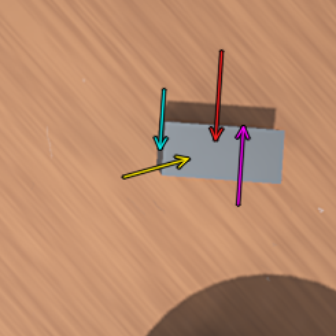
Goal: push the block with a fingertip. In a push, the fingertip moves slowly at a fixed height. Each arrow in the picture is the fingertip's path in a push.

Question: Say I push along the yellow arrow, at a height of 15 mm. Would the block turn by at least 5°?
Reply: No
